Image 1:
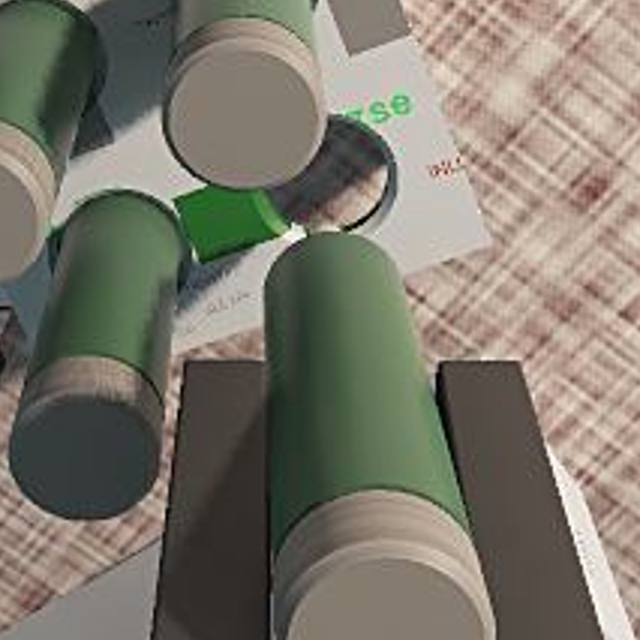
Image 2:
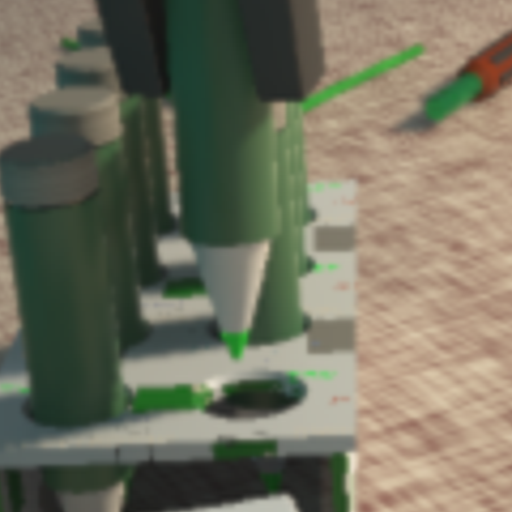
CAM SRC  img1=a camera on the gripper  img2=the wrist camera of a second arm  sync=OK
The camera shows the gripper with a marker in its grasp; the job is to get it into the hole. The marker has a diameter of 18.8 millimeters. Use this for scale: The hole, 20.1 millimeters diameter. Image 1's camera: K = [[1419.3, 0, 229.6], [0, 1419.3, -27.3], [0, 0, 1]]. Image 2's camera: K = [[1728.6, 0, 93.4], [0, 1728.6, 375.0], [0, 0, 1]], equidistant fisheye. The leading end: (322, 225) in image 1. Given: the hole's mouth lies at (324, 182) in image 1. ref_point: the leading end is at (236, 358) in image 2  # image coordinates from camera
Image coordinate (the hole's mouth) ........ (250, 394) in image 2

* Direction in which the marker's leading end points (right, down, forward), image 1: [0.01, -0.20, 0.98]
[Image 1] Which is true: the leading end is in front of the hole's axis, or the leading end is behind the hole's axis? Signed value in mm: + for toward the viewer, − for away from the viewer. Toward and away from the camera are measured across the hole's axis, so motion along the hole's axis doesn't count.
-3
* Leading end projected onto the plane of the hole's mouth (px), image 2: (240, 400)
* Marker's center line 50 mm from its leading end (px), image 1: (347, 389)
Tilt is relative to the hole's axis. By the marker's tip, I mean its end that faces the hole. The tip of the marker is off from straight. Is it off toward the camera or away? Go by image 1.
away
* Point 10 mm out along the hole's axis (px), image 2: (246, 347)
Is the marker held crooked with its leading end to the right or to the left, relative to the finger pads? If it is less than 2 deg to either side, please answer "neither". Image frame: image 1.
neither
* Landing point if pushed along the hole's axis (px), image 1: (319, 200)
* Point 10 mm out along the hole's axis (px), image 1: (328, 210)
